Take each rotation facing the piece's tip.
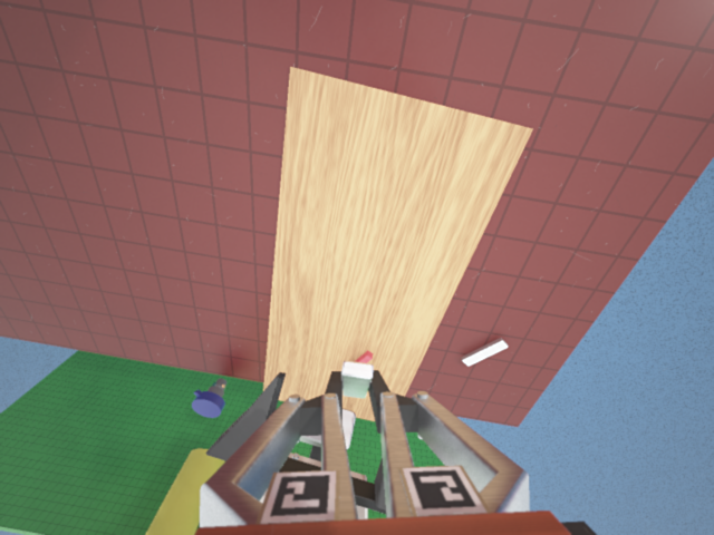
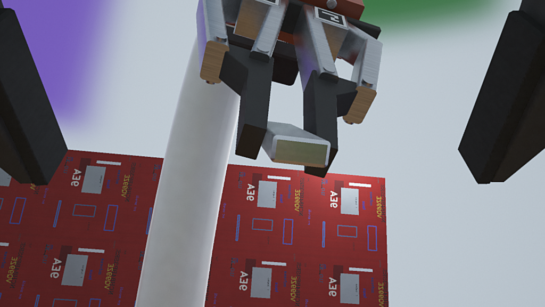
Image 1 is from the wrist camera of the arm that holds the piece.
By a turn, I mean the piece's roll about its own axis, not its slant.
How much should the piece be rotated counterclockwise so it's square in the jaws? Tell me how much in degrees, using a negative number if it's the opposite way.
-9
